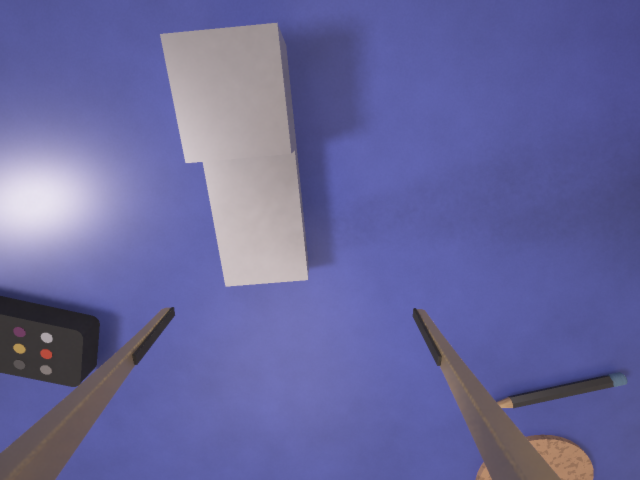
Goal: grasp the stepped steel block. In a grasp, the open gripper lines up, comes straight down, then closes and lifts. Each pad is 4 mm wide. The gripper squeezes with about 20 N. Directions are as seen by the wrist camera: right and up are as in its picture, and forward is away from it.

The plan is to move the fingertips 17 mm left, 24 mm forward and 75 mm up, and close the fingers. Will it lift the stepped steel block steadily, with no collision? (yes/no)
yes

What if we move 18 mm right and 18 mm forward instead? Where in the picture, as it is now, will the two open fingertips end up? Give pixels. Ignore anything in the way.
(228, 303) and (440, 304)

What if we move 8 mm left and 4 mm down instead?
(155, 320) and (392, 321)

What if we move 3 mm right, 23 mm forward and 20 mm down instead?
(200, 342) and (407, 343)
